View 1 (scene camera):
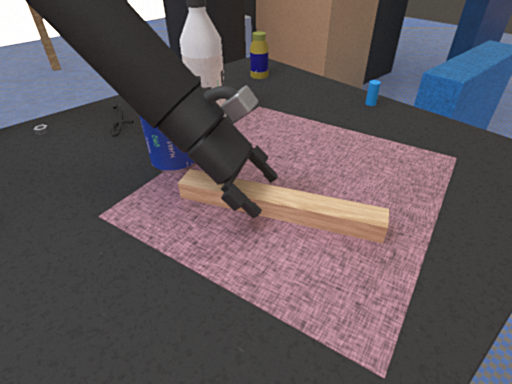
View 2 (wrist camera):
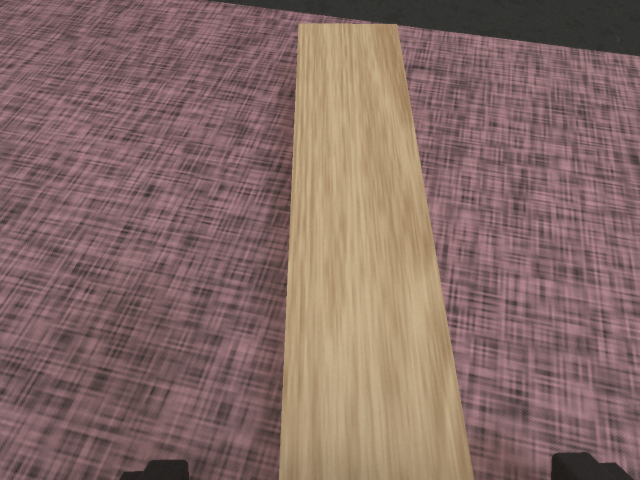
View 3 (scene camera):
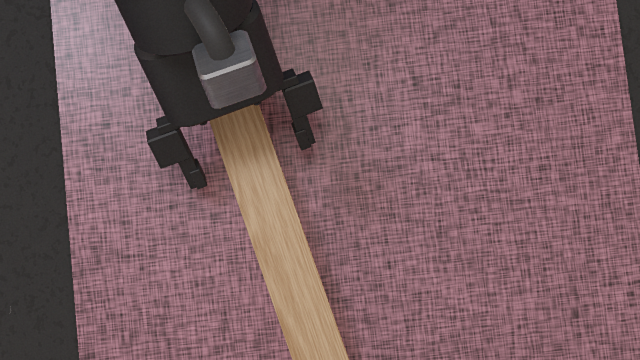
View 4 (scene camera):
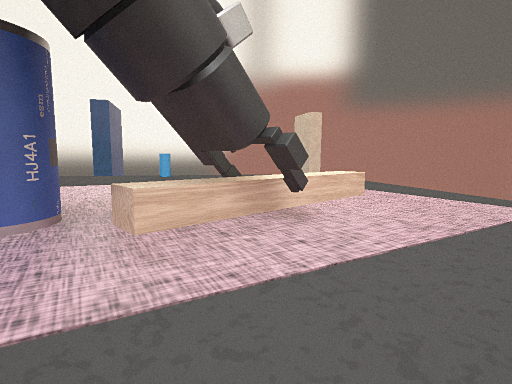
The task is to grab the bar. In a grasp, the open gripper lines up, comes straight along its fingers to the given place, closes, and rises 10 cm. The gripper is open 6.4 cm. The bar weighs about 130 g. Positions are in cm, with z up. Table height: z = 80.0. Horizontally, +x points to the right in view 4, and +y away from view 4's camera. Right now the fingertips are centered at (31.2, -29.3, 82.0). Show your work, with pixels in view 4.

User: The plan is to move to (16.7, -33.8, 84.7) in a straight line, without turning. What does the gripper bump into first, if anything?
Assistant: Path of the gripper's tip: (264, 183) to (53, 148)
Height above the table: 2.0 cm to 4.7 cm
After 3.1 cm, the body of the gripper hits the can at (28, 29).
Answer: The can
